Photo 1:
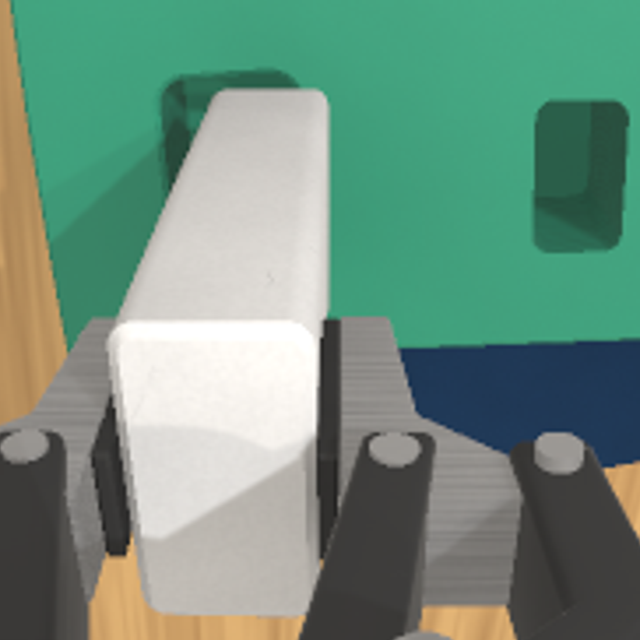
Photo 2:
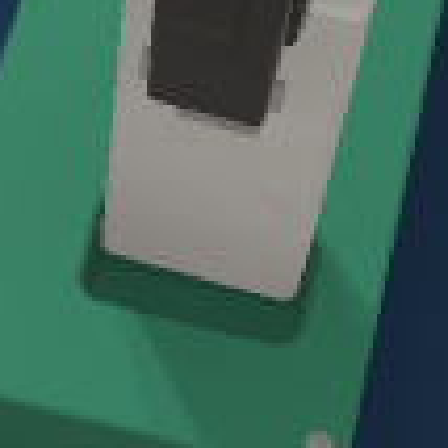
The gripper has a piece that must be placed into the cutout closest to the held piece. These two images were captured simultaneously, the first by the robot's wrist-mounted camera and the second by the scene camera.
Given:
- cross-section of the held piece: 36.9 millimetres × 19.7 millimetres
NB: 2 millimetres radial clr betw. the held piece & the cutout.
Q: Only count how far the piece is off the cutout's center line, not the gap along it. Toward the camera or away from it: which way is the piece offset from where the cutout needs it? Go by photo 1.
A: Toward
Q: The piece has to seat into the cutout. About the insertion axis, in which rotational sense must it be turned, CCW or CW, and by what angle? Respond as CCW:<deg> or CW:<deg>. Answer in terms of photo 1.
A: CCW:3
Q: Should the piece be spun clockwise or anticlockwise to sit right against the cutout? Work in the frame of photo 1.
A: anticlockwise
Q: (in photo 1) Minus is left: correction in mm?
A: -6.2 mm
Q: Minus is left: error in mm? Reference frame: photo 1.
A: 6.2 mm
